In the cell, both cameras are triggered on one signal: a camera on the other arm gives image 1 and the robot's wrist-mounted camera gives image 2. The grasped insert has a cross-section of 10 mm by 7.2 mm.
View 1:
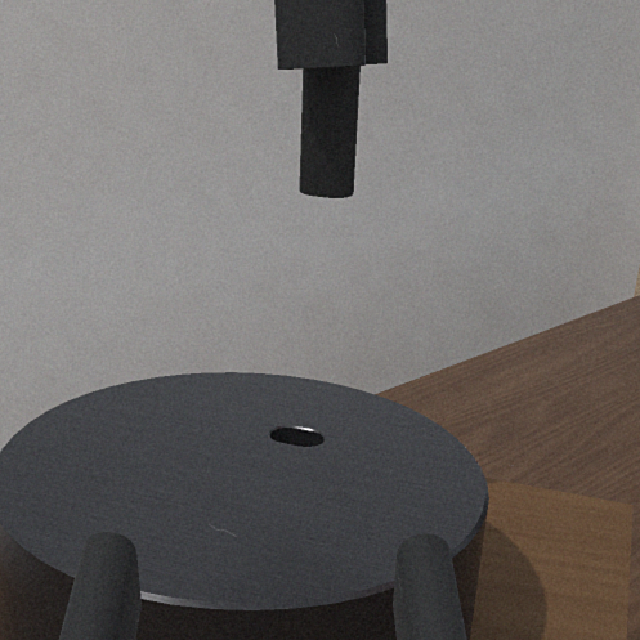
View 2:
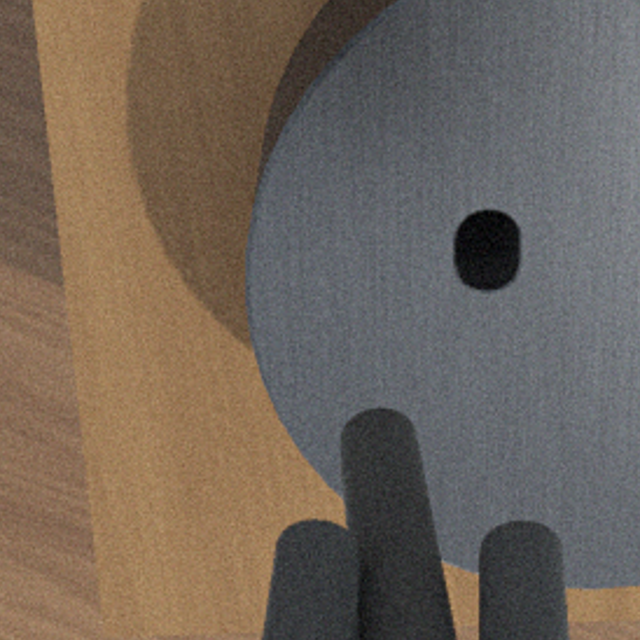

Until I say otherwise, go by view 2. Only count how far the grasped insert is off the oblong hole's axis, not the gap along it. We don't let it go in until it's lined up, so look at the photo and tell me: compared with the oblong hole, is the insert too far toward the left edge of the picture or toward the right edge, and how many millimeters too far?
Toward the left edge, 13.2 mm
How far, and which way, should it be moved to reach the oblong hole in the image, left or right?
13.2 mm right
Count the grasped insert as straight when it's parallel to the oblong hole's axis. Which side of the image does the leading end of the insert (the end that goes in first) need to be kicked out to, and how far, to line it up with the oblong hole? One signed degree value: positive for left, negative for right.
-4°
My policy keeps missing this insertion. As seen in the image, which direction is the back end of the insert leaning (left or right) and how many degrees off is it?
Right, 4 degrees
